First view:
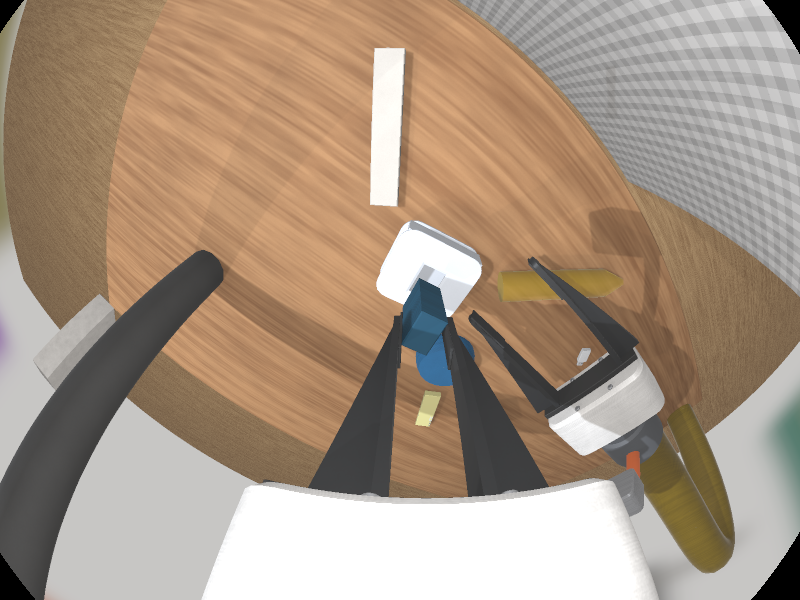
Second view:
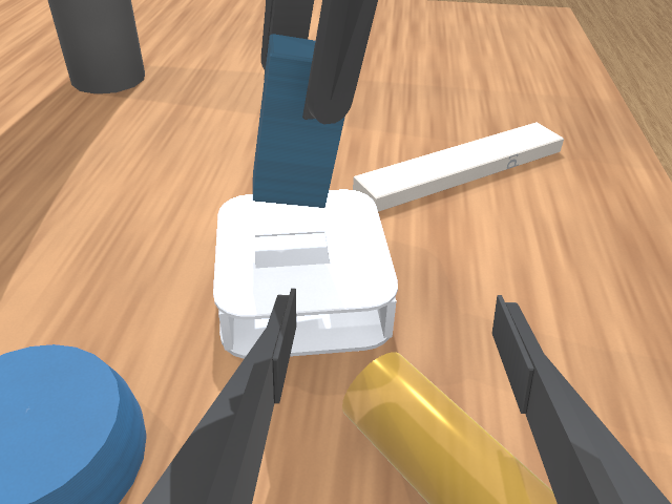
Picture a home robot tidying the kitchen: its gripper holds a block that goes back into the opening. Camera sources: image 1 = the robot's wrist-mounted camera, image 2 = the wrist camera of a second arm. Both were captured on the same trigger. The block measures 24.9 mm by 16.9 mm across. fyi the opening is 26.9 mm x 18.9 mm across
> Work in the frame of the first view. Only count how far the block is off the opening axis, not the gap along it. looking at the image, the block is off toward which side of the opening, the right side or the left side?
the left side

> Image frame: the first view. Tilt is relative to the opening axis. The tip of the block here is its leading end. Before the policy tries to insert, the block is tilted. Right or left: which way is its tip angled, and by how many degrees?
Left, 4 degrees

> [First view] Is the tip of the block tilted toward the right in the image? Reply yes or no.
no

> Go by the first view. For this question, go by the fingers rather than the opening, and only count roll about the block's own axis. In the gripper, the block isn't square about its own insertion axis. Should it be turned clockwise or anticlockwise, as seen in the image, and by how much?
anticlockwise, 26°

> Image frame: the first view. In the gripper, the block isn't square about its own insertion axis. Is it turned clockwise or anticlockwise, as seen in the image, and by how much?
clockwise, 26°

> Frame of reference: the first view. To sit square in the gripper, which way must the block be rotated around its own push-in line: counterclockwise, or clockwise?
It must be rotated counterclockwise, by 26 degrees.

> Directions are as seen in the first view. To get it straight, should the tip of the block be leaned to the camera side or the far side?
Lean it 9° to the camera side.

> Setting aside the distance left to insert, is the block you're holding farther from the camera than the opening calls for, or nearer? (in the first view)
Nearer

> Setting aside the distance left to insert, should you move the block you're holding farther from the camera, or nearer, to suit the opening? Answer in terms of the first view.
Farther

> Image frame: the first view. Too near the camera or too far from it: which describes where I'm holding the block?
Too near the camera.
